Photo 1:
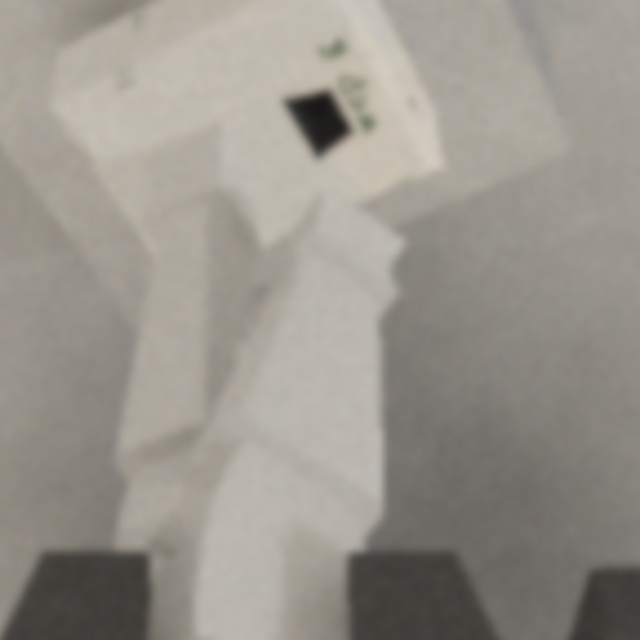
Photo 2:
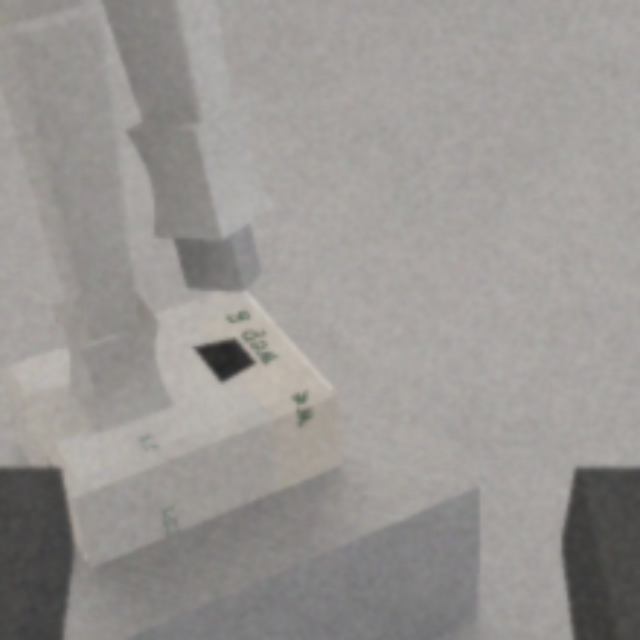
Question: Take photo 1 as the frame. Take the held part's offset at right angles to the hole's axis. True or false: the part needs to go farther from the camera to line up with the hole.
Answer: False
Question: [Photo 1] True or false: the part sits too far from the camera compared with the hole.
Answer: True
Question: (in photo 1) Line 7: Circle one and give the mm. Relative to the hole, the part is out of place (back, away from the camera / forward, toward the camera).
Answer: Back, away from the camera, 3.4 mm
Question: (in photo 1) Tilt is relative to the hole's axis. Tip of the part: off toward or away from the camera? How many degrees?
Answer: Away, 14°
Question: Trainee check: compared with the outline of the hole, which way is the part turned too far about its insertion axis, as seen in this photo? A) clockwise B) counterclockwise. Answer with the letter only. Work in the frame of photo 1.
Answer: B
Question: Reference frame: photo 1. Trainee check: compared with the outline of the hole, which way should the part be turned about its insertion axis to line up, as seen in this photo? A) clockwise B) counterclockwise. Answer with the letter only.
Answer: A
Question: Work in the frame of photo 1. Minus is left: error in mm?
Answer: 1.4 mm
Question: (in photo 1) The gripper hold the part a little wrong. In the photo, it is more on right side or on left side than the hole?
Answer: Right side
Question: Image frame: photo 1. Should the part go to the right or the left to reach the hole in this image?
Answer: The left
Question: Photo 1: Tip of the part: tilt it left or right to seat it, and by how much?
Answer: Left by 6°
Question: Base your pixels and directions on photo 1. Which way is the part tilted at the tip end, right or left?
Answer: Right
